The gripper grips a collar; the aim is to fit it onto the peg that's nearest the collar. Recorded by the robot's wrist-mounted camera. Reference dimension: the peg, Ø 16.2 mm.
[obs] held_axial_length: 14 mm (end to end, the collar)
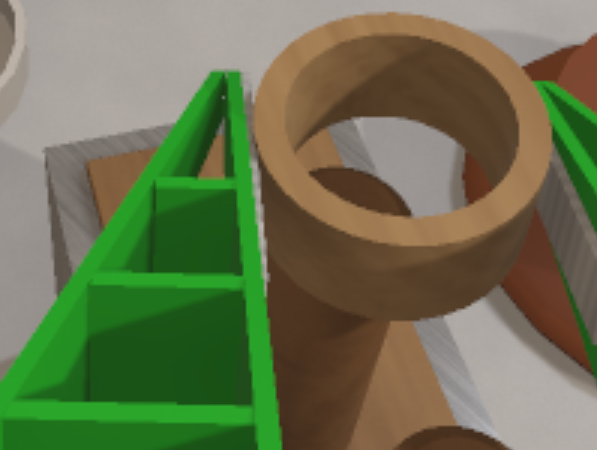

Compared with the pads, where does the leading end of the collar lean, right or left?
Right
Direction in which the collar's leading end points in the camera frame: [0.02, 0.69, 0.73]
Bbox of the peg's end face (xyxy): [291, 171, 401, 263]
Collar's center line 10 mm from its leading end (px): (397, 142)
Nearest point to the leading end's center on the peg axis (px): (352, 191)
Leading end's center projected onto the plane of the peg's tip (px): (380, 224)
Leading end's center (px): (387, 199)
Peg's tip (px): (346, 215)
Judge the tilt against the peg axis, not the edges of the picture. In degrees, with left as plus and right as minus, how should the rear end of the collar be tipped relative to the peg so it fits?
-4°
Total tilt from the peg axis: 4 degrees
